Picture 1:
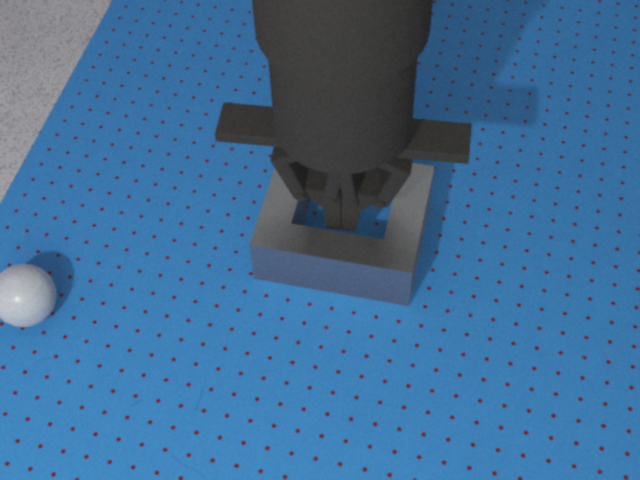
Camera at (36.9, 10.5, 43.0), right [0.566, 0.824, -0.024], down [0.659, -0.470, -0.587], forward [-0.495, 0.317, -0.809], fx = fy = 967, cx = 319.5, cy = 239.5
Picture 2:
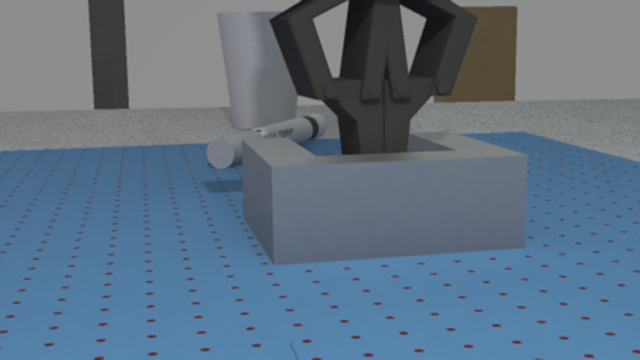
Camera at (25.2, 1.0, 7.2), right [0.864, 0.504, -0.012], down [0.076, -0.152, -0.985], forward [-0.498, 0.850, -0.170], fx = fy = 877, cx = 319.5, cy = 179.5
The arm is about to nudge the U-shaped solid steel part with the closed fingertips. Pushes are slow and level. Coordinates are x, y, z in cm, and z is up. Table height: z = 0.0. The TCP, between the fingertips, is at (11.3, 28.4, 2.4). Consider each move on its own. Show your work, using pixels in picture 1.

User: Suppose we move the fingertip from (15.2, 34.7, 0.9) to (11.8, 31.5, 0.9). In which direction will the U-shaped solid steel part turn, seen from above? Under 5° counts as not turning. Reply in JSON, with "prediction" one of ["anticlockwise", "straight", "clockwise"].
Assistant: Center of mass: (341, 232)
Path: (481, 223) to (395, 209)
Looking along the push, its line passes 2.6 cm right of the center of mass.
Pushing on the right turns it counterclockwise.
Answer: {"prediction": "anticlockwise"}

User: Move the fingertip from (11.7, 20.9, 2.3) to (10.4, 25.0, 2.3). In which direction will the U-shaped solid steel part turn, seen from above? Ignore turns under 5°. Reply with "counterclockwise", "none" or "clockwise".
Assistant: Center of mass: (341, 232)
Path: (226, 288) to (281, 232)
Looking along the push, its line passes 2.2 cm left of the center of mass.
Pushing on the left turns it clockwise.
Answer: clockwise
